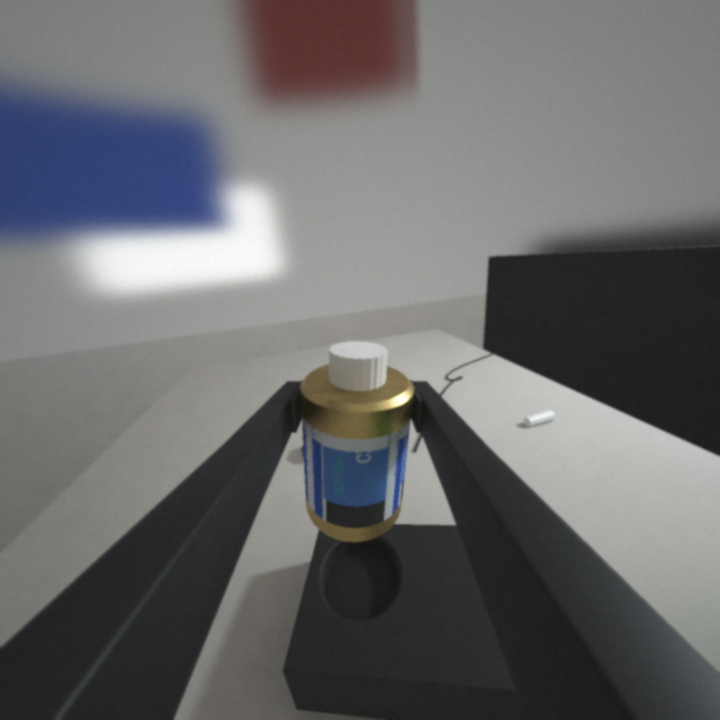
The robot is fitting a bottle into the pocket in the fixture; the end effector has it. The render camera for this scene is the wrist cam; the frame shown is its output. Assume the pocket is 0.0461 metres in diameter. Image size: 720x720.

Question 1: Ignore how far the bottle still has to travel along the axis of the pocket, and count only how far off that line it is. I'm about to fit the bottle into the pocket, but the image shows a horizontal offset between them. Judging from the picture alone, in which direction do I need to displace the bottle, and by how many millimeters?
Left, 1.9 mm.
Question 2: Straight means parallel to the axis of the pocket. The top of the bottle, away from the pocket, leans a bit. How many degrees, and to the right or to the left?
7° to the right
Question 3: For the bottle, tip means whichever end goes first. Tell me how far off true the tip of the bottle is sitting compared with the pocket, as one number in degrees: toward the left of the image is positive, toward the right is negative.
7°
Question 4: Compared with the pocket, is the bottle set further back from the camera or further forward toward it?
Further forward
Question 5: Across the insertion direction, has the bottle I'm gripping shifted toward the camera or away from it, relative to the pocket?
It has shifted toward the camera.
